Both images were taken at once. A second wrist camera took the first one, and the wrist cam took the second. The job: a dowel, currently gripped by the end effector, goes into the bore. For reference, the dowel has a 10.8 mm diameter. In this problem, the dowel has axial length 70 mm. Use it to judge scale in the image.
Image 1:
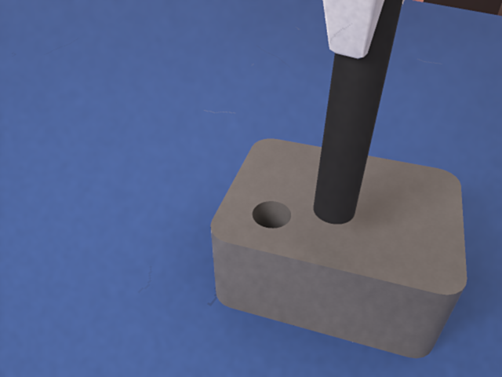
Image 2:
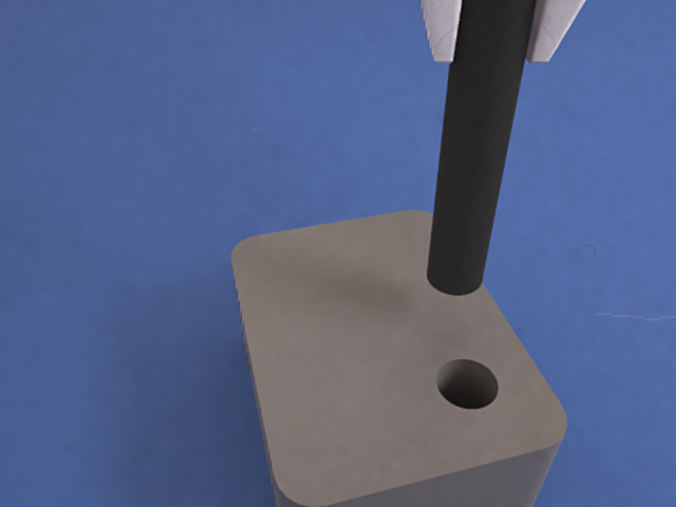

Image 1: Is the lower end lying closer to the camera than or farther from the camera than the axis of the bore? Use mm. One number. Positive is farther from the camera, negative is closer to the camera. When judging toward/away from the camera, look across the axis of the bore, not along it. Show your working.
Image 1: lower end at (334, 209), bore at (271, 214)
Image 2: lower end at (454, 276), bore at (467, 383)
Let g be the gap along the axis, d the offset away from image 1's camera, and s the offset to the right in image 1
s ≈ 16.7 mm
In image 1 it looks 2.0 mm out along the axis: 0.72 g + 0.69 d - 0.06 s = 2.0
In image 2 it looks 19.3 mm out along the axis: 0.62 g - 0.53 d + 0.58 s = 19.3
Solving: g = 10.2 mm, d = -6.3 mm
So: -6.3

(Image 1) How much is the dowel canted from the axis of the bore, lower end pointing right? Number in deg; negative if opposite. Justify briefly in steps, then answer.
Lower end at (334, 209)
30 mm back along its center line: (352, 107)
If it were straight, that would be at (351, 108)
The difference has a component of 1.0 px right
At about 4.73 px/mm, that's 1.0 / 4.73 = 0.2 mm
Its top leans asin(0.2 / 30) = 0° that way
So: 0

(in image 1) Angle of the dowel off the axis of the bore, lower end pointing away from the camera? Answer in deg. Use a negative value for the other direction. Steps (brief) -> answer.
Lower end at (334, 209)
30 mm back along its center line: (352, 107)
If it were straight, that would be at (351, 108)
The difference has a component of 0.8 px farther from the camera
At about 2.37 px/mm, that's 0.8 / 2.37 = 0.3 mm
Its top leans asin(0.3 / 30) = 1° that way, so its lower end points closer to the camera
So: -1

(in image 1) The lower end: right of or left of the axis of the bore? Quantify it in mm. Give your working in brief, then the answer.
Lower end at (334, 209), bore at (271, 214)
Gap along the axis ≈ 10.2 mm
Pushed straight in, it lands at (329, 236)
Its miss has a component of 59.6 px right
Scale that way ≈ 3.57 px/mm
Offset = 59.6 / 3.57 = 16.7 mm
So: 16.7 mm right

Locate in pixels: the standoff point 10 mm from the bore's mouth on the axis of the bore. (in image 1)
(272, 188)

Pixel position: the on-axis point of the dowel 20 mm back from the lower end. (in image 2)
(467, 191)

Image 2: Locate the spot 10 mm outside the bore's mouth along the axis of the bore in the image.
(475, 347)

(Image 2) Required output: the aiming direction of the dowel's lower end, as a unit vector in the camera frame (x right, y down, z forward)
[0.02, 0.76, 0.65]

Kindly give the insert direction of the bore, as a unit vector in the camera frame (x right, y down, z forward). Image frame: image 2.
[0.00, 0.76, 0.66]

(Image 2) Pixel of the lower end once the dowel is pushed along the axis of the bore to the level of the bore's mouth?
(448, 312)

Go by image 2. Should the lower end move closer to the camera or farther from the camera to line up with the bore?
Closer

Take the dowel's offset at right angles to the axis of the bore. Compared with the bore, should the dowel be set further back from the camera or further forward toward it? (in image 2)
Further forward
